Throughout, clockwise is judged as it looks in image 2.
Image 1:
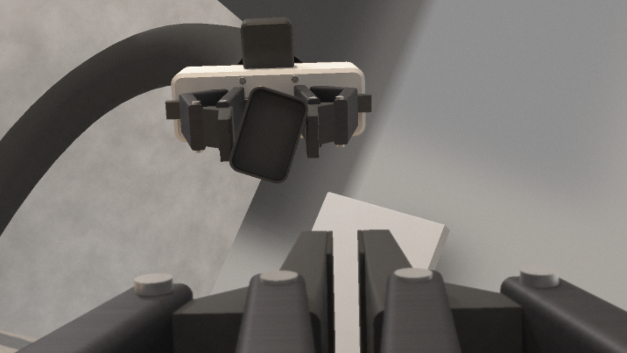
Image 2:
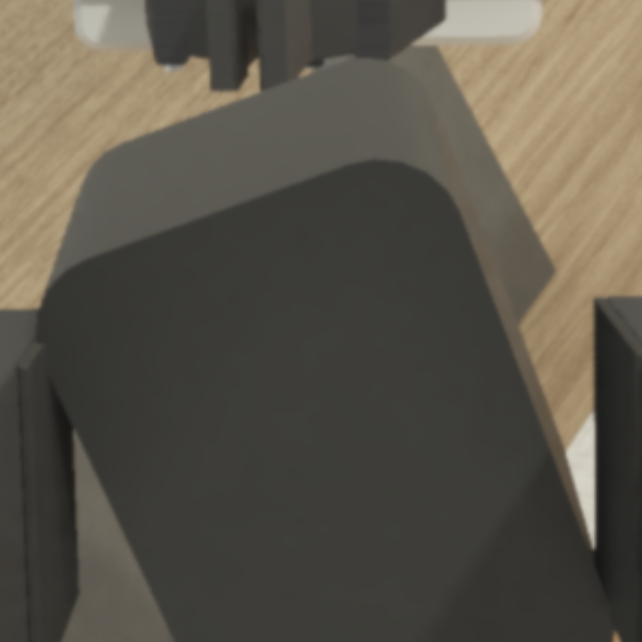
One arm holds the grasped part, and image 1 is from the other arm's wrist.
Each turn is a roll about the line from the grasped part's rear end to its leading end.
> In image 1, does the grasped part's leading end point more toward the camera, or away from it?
Toward
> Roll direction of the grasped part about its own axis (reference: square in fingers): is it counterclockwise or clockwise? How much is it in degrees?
Counterclockwise, 19.5 degrees
